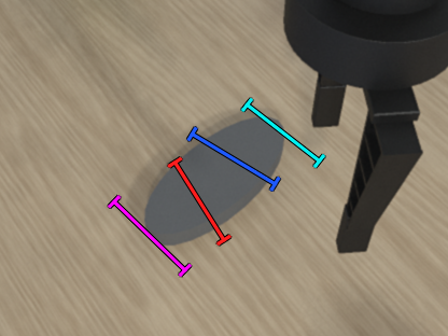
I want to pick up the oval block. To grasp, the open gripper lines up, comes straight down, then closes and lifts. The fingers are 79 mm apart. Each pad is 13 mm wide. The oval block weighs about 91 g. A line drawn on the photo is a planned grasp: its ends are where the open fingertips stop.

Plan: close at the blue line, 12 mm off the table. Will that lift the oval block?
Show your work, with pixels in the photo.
Open fingertips: [192, 134] and [275, 183]
Way in: clear.
The fingers overlap it by 5 mm from their tips.
Width at the pads: 57 mm
Once gripped, the pads press on it about 5° from head-on.
Weight: about 91 g
Center of mass: [217, 178], 20 mm horizontally from the middle of where it's gripped
The pads can hold that.
Answer: Yes
